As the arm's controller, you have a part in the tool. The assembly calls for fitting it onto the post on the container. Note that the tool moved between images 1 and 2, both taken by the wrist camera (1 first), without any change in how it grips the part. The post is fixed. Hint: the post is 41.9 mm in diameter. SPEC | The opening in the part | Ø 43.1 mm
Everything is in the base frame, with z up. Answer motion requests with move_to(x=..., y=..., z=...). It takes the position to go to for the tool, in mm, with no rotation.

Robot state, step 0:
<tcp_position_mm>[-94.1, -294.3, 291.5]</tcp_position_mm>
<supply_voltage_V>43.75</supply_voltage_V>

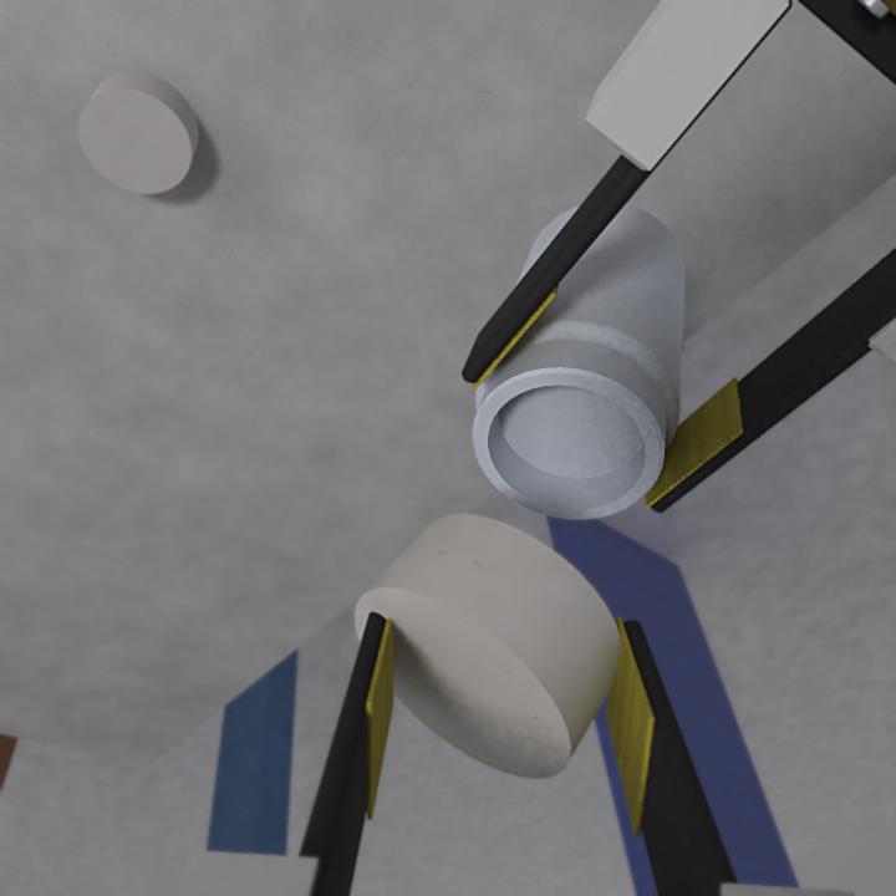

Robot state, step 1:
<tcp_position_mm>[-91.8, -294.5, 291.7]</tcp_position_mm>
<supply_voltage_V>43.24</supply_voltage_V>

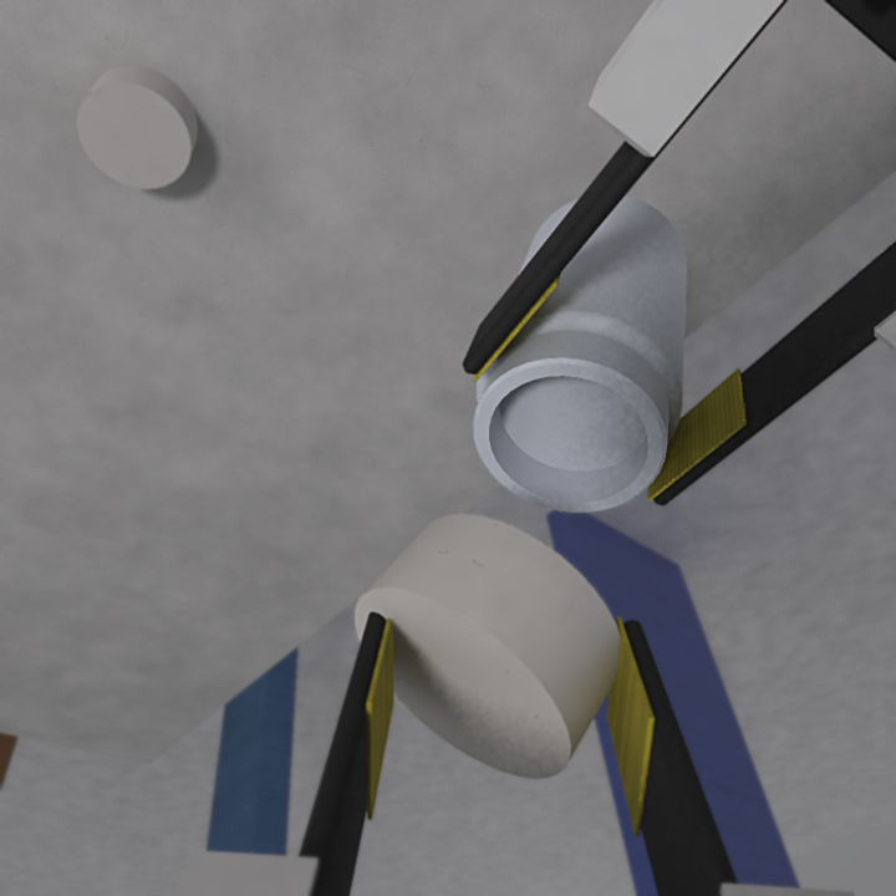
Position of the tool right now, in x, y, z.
[-91.8, -294.5, 291.7]
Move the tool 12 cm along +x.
move_to(x=28.2, y=-294.5, z=291.7)
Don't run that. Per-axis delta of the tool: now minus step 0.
[2.3, -0.2, 0.2]
